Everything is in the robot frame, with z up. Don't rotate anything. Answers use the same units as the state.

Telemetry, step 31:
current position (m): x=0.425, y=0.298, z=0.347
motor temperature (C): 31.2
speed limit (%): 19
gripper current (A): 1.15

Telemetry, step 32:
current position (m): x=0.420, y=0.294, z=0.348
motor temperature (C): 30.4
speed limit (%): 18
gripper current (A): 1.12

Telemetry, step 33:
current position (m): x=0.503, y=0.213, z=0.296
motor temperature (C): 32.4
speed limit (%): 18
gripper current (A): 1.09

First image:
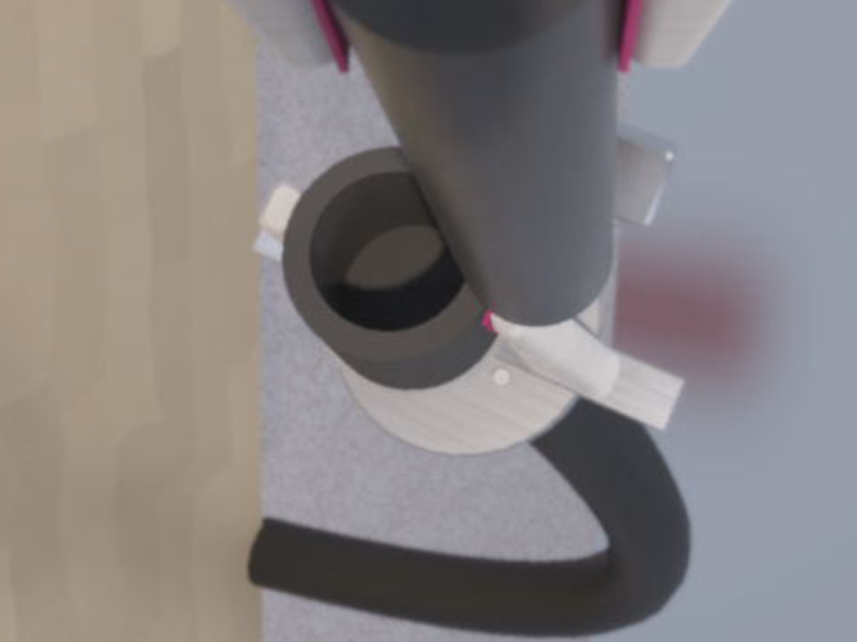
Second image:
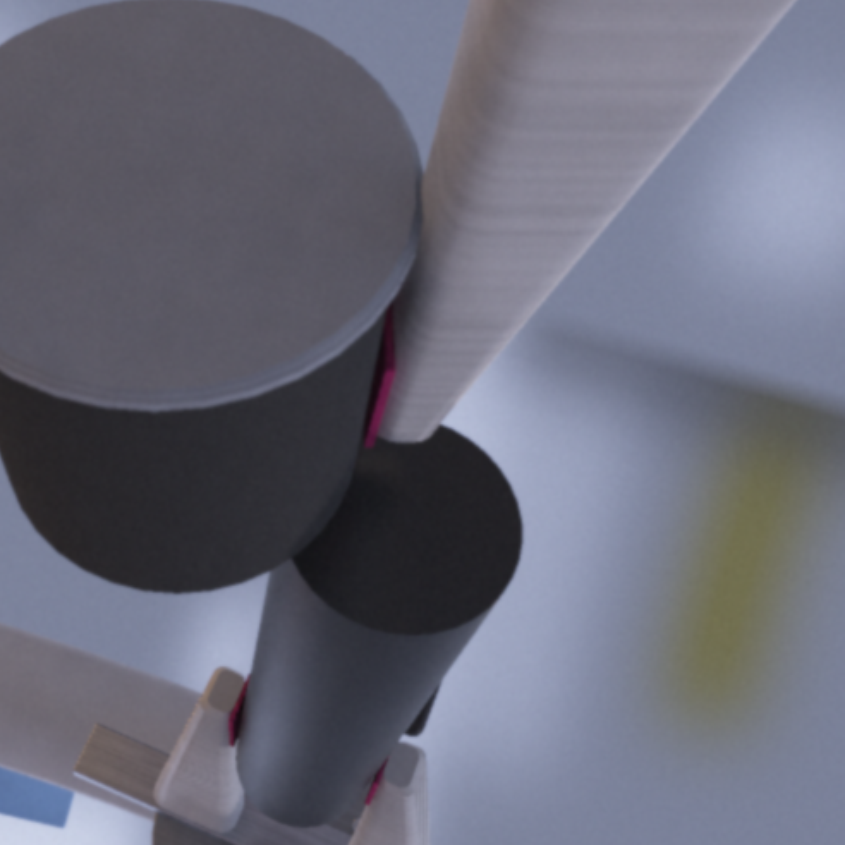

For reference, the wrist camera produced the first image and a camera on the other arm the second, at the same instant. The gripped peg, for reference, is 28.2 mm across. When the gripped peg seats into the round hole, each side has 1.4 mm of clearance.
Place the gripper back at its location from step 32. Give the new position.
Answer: x=0.420, y=0.294, z=0.348
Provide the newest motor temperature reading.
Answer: 32.4 C
